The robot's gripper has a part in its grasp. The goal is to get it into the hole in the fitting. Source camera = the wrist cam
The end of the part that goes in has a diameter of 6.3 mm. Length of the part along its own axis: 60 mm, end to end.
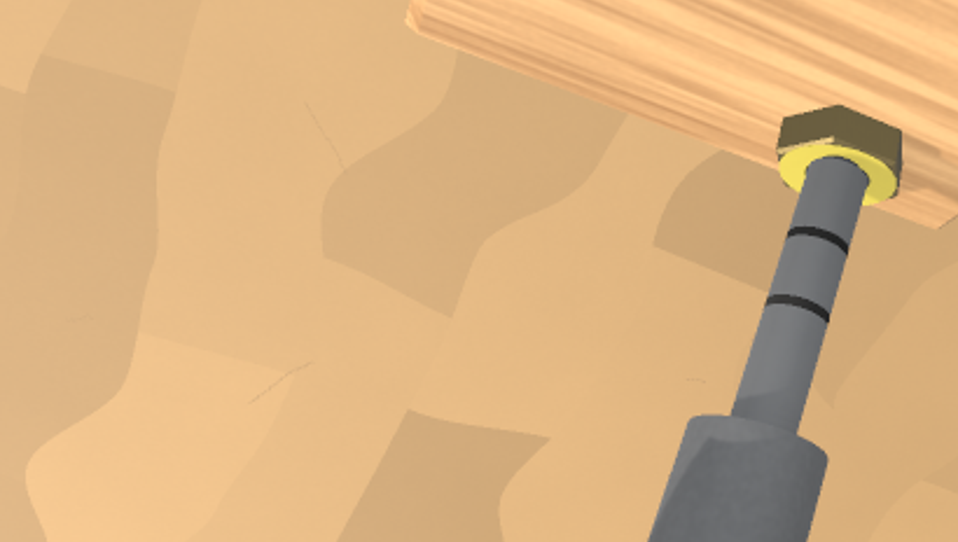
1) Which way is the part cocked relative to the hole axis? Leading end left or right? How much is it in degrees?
Right, 5.5°
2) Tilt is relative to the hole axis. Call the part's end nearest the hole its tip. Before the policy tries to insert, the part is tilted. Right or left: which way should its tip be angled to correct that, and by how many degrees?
Left, 5.5 degrees
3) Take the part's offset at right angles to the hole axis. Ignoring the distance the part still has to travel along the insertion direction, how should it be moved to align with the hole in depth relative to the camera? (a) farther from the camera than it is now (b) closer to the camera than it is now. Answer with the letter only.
a
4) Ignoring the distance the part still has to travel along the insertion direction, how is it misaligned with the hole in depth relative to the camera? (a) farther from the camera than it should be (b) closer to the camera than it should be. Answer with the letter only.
b
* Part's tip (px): (840, 167)
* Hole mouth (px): (837, 176)
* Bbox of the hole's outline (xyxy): [805, 159, 870, 193]
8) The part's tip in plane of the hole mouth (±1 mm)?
Yes
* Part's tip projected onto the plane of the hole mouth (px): (841, 164)
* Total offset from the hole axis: 2.7 mm
